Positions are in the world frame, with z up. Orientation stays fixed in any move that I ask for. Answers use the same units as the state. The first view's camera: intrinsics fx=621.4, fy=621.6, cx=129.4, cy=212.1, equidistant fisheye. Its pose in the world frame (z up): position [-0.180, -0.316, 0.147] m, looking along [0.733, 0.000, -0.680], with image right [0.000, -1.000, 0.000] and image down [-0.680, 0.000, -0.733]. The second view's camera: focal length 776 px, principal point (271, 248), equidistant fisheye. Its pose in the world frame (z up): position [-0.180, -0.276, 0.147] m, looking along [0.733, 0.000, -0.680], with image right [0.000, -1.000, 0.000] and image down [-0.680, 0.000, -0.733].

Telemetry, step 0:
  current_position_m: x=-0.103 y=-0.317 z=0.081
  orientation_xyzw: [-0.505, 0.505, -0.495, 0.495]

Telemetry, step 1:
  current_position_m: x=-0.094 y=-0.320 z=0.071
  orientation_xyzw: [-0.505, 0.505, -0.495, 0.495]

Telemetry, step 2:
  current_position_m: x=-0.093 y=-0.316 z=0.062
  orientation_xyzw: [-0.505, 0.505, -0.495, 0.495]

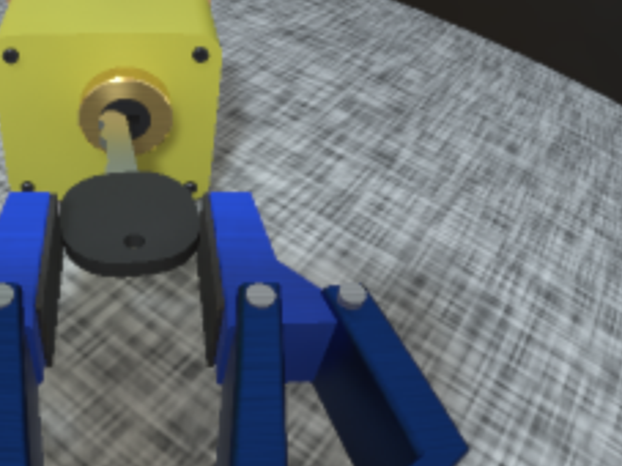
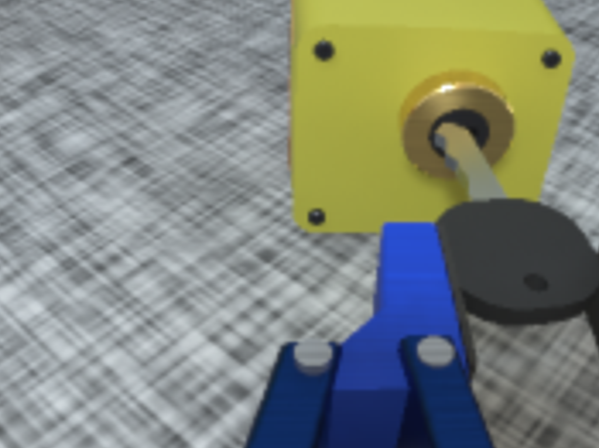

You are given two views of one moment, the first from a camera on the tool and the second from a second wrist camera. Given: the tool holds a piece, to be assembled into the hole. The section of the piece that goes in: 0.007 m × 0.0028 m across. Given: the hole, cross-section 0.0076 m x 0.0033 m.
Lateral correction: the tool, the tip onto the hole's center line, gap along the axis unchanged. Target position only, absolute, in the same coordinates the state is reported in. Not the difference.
x=-0.093 y=-0.320 z=0.059
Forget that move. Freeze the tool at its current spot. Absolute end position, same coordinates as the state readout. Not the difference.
x=-0.093 y=-0.316 z=0.062
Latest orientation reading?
[-0.505, 0.505, -0.495, 0.495]
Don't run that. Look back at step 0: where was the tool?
x=-0.103 y=-0.317 z=0.081
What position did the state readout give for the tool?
x=-0.093 y=-0.316 z=0.062
